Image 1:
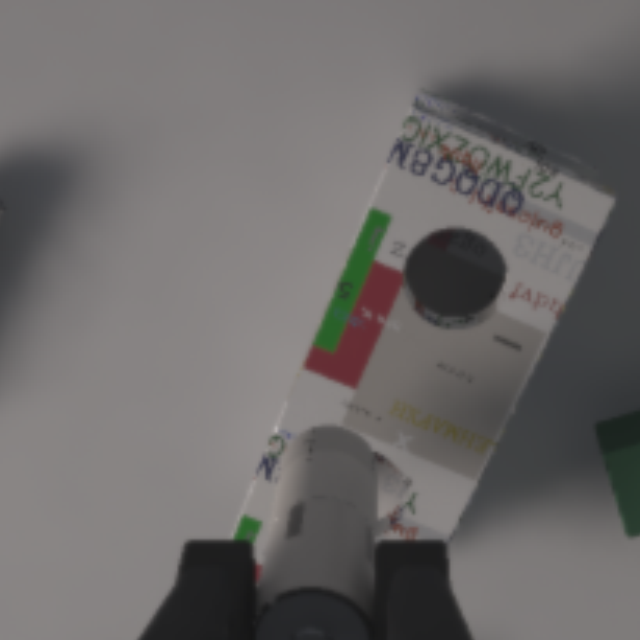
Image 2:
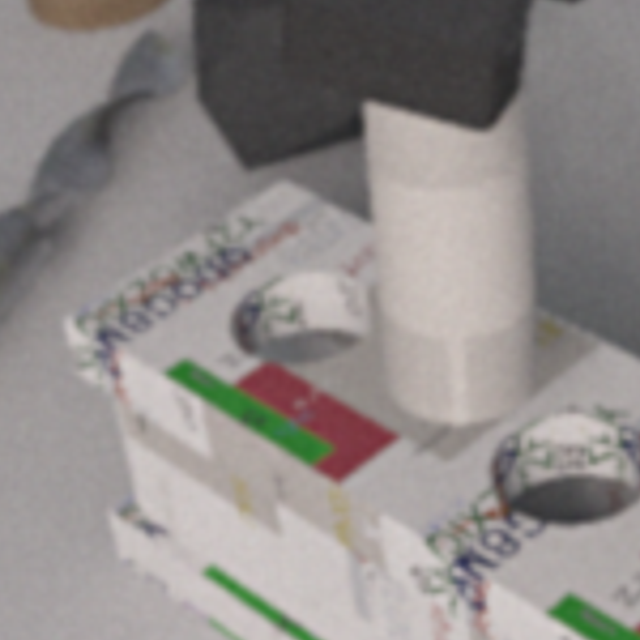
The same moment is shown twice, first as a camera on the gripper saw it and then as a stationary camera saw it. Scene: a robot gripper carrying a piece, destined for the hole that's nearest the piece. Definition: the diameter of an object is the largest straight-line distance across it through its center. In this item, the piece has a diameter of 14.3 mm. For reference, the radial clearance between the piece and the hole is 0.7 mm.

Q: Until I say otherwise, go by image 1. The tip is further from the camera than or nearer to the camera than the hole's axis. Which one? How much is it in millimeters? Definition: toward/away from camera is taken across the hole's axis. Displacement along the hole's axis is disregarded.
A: nearer, 8 mm
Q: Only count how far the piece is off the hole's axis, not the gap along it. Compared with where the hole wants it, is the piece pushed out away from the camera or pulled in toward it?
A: Pulled in
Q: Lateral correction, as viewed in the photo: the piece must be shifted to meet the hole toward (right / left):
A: Right
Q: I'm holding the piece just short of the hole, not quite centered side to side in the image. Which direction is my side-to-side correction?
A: Rightward.
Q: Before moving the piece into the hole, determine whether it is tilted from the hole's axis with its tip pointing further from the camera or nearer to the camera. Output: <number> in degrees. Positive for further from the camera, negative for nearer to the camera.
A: -1.3
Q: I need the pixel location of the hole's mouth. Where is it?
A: (357, 494)
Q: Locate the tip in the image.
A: (329, 469)
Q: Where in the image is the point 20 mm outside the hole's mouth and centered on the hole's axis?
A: (346, 547)
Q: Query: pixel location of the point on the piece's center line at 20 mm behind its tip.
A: (323, 528)
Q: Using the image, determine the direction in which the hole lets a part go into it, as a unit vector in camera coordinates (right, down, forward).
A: [0.06, -0.48, 0.87]
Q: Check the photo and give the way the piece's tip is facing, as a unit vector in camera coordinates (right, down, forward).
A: [0.00, -0.51, 0.86]
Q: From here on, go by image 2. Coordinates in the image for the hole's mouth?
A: (571, 468)
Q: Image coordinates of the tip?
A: (461, 379)
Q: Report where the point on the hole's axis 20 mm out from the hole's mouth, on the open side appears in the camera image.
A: (553, 301)
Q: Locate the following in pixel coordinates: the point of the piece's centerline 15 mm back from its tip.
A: (454, 245)
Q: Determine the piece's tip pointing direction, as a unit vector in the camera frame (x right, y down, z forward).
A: [0.09, 0.88, 0.46]
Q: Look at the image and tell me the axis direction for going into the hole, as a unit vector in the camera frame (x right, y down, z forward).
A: [0.15, 0.86, 0.49]
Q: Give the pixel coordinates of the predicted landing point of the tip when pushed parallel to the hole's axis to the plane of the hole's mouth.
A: (474, 473)
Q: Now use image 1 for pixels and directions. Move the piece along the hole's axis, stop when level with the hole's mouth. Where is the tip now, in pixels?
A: (336, 442)
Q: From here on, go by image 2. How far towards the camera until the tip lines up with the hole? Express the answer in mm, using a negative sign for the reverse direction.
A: +1
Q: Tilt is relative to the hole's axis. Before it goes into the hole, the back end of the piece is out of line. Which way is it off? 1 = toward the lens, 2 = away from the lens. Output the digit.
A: 2
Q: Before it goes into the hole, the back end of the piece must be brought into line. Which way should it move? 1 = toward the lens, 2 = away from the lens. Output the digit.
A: 1
